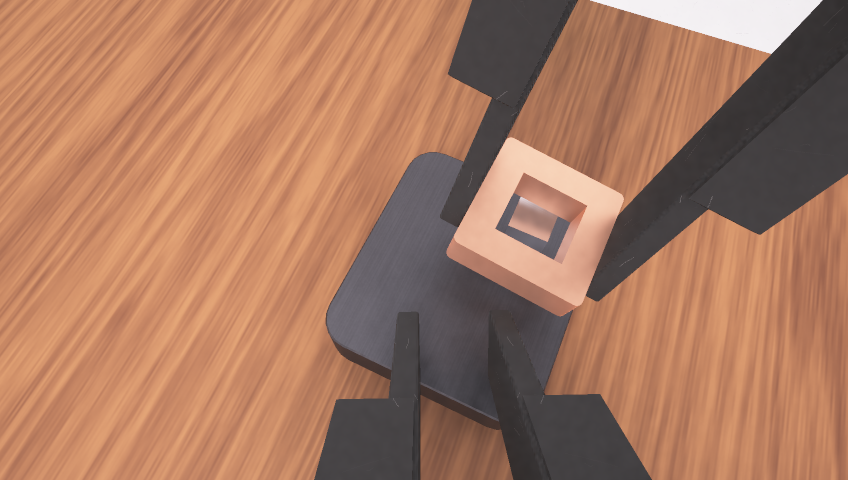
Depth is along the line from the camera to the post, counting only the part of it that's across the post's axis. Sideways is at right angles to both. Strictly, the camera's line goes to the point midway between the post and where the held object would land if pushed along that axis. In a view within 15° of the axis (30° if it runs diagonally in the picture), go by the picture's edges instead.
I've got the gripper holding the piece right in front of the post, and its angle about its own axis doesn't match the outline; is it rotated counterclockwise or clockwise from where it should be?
It's rotated 2° clockwise from where it should be.
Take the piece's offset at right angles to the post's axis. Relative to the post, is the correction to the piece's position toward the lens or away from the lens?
Away from the lens
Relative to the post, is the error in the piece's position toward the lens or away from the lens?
Toward the lens
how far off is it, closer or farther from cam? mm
closer, 10.8 mm
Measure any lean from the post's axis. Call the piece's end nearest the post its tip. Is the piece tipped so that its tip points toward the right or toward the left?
Its tip points toward the left.
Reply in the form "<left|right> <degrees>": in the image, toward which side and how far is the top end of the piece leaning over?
right 7
